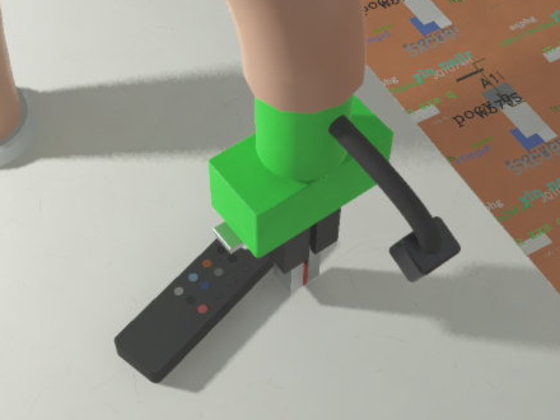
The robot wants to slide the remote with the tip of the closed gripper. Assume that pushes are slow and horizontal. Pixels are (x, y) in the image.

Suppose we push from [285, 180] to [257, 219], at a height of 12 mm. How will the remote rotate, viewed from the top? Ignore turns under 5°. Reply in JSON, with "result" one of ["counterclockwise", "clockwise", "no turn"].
{"result": "no turn"}

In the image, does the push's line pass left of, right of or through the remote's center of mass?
Through it

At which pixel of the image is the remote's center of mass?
[208, 288]

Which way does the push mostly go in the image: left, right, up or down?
down
